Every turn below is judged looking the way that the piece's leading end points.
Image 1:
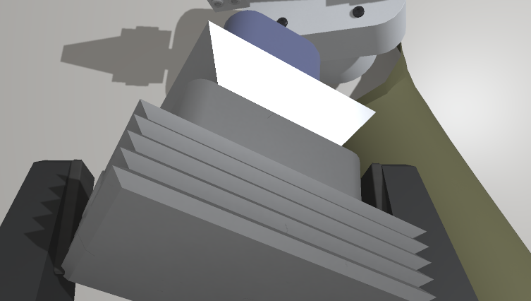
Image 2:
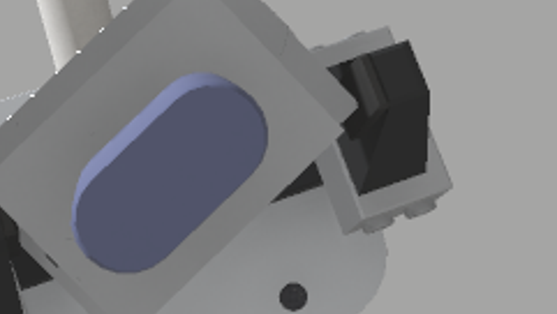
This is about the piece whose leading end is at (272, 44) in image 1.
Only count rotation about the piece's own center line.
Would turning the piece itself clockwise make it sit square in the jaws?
no

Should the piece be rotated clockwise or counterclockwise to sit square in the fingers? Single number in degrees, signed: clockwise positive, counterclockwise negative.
-26
